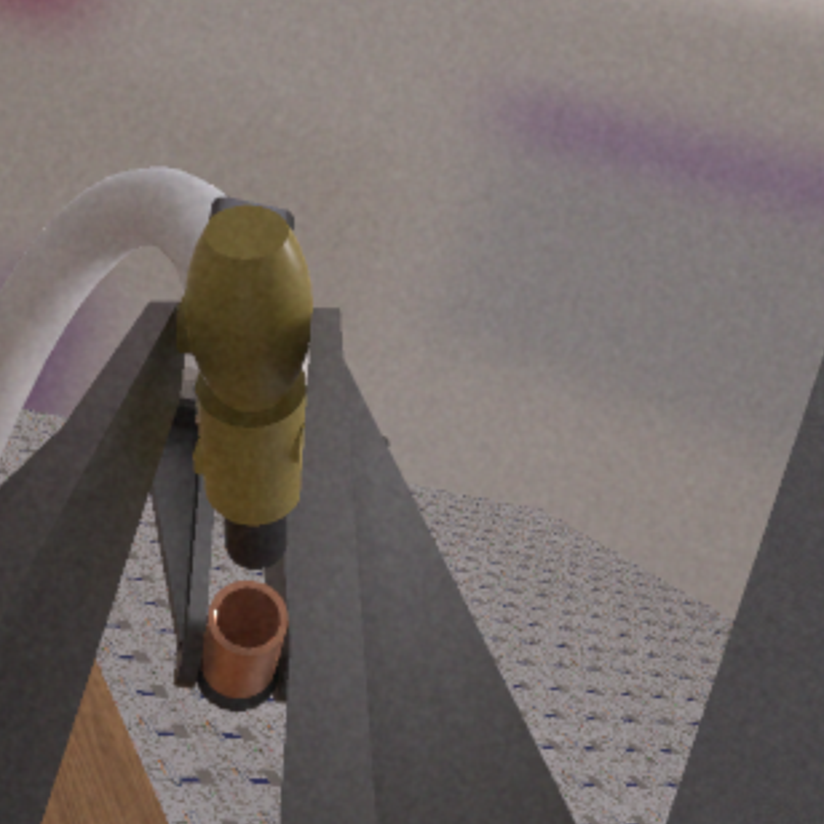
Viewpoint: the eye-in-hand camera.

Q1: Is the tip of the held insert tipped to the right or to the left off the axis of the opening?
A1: right
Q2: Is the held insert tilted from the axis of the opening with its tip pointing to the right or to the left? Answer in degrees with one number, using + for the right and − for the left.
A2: 7
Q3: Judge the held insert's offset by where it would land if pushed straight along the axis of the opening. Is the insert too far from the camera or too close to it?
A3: Too far from the camera, by 2 mm.
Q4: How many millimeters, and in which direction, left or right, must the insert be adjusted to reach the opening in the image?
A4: 1 mm, right
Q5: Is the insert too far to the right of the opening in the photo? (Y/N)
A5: N
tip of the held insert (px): [256, 543]
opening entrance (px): [248, 616]
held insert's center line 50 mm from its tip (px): [250, 365]
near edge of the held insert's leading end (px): [250, 569]
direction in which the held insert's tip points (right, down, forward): [-0.03, 0.73, 0.69]
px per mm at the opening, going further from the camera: 4.6
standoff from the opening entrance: 25 mm
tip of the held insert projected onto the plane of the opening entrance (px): [243, 607]
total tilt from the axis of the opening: 7 degrees
